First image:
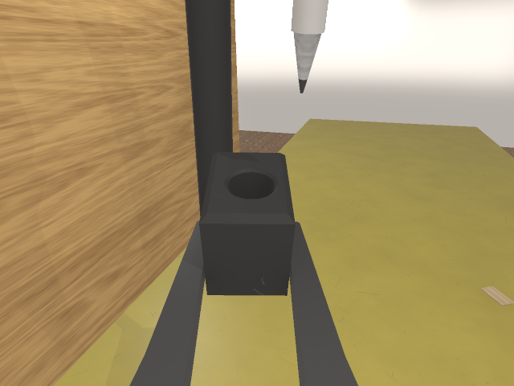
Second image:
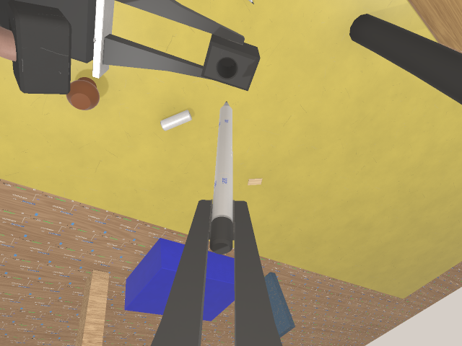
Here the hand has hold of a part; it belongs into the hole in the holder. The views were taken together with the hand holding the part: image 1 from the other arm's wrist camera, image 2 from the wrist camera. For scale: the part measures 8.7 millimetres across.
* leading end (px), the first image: (301, 92)
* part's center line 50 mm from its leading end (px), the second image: (225, 136)
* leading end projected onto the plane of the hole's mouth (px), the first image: (293, 175)
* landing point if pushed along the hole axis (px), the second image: (227, 87)
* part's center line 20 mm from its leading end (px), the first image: (309, 14)
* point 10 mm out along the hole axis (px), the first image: (251, 155)
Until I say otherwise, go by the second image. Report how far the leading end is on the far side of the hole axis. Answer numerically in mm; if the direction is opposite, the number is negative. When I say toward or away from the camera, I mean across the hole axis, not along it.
14.8
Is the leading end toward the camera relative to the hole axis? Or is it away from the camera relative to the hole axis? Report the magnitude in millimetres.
away, 14.8 mm
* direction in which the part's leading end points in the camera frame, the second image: [0.00, -0.60, 0.80]
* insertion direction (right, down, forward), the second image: [0.00, -0.60, 0.80]
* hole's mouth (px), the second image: (226, 68)
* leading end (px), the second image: (226, 101)
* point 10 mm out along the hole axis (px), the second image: (226, 72)
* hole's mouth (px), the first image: (251, 182)
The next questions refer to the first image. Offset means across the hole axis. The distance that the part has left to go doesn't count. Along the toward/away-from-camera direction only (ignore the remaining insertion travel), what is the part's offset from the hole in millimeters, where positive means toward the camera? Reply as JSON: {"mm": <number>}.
{"mm": -5.6}
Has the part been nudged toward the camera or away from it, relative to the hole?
Away from it
